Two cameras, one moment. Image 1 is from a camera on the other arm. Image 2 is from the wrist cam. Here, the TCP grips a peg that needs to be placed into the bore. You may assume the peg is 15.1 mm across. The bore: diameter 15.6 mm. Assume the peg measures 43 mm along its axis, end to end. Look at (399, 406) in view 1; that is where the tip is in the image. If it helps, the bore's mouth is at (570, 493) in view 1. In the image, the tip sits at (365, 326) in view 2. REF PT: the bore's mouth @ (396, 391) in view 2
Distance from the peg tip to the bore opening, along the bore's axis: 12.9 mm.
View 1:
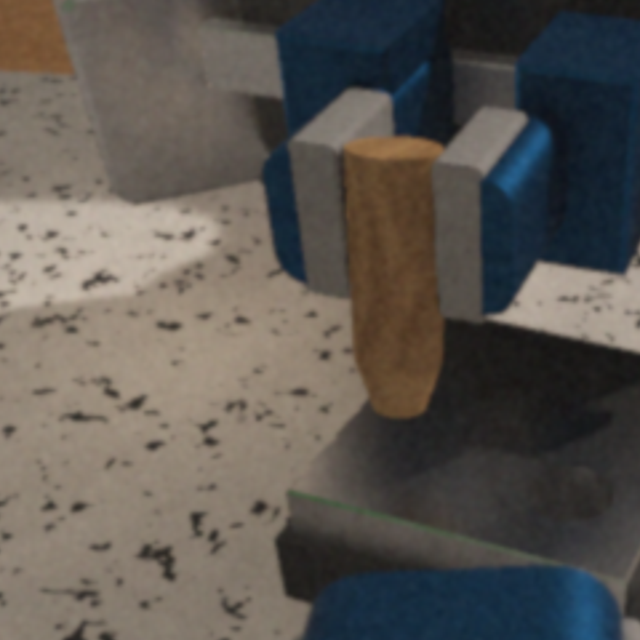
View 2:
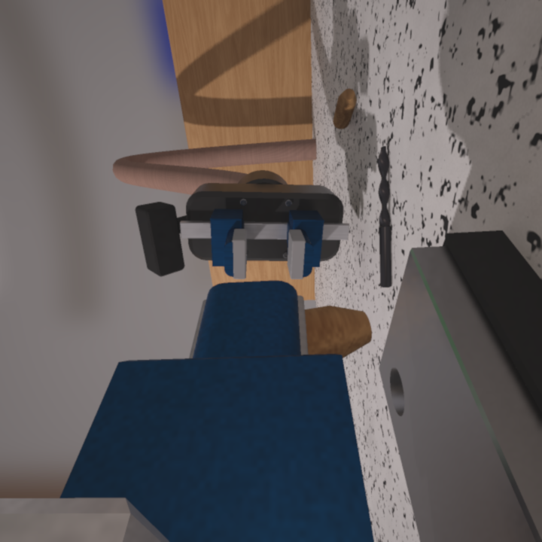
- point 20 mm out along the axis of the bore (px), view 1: (574, 398)
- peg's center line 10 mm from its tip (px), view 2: (331, 332)
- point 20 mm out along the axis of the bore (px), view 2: (336, 392)
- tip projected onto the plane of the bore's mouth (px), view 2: (412, 325)
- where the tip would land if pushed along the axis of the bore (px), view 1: (404, 466)
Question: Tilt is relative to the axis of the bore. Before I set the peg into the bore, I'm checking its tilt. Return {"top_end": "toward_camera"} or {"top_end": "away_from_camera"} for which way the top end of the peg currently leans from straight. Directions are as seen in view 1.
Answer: {"top_end": "away_from_camera"}
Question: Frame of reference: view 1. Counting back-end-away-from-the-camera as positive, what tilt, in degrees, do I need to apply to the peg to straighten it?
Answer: -11 degrees
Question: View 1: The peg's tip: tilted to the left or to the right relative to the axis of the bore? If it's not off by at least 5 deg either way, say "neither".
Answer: neither
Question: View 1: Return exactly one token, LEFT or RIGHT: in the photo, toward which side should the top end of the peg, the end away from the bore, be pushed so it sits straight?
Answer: LEFT
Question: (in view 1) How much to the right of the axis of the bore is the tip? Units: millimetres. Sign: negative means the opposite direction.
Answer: -29.6
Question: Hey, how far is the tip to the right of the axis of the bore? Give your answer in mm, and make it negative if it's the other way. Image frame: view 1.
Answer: -29.6
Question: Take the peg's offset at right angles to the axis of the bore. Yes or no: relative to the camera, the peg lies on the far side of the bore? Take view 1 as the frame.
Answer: Yes
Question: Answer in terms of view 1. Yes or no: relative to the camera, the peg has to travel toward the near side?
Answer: Yes
